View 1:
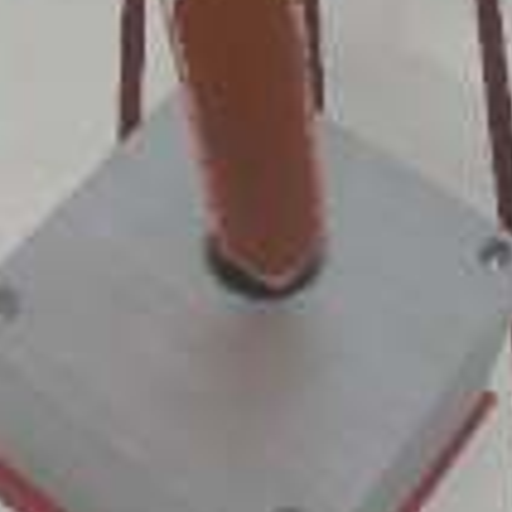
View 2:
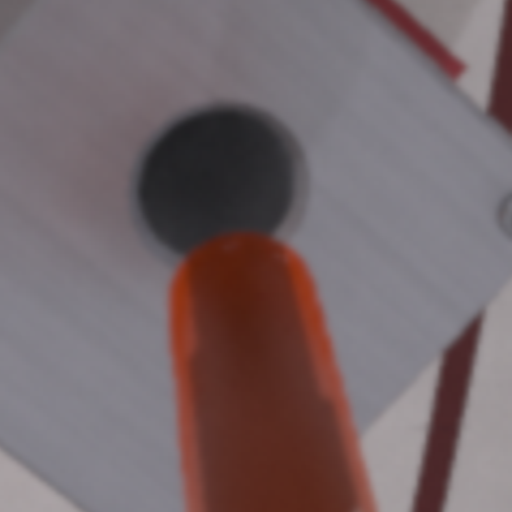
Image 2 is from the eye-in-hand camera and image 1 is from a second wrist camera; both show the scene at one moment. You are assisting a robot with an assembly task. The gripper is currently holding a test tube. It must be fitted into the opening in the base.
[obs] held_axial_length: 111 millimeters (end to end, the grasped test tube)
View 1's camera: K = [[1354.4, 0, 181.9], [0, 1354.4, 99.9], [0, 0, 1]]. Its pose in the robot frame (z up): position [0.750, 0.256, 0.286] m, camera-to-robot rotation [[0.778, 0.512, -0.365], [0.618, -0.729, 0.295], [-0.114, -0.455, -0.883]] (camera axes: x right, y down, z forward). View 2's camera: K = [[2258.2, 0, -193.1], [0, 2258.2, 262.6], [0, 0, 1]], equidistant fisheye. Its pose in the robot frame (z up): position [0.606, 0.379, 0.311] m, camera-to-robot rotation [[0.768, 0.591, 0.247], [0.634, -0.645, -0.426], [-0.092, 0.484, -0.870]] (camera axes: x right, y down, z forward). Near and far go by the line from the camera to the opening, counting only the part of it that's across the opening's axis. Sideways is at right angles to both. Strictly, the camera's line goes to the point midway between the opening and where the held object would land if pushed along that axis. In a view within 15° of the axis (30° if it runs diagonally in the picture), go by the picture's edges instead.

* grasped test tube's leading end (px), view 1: (278, 275)
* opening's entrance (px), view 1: (265, 243)
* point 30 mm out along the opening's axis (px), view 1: (276, 132)
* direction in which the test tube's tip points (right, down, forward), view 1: [0.14, 0.60, 0.79]
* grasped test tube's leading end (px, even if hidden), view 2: (234, 259)
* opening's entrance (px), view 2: (219, 190)
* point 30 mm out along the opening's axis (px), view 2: (280, 293)
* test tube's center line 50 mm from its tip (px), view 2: (268, 446)
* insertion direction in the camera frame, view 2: [-0.03, -0.36, 0.93]
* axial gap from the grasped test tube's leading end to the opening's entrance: 3 mm
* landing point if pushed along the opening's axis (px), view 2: (229, 251)
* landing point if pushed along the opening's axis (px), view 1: (277, 284)
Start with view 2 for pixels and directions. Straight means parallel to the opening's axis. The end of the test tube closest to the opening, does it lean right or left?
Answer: It leans right.
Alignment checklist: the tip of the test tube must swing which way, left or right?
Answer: left
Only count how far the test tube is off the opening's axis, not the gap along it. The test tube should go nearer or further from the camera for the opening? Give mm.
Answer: Nearer, 7 mm.
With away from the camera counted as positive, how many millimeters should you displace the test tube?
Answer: -7 mm
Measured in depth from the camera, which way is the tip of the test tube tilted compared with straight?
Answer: Away from the camera
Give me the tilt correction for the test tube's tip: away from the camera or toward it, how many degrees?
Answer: Toward the camera, 6°
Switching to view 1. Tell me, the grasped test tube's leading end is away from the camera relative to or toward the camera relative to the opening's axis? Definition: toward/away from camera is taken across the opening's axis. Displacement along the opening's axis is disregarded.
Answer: toward
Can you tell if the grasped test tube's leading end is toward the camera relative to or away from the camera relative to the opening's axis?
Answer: toward
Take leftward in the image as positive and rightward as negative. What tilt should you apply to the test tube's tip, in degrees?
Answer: 8°
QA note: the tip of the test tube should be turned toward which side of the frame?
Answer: Left
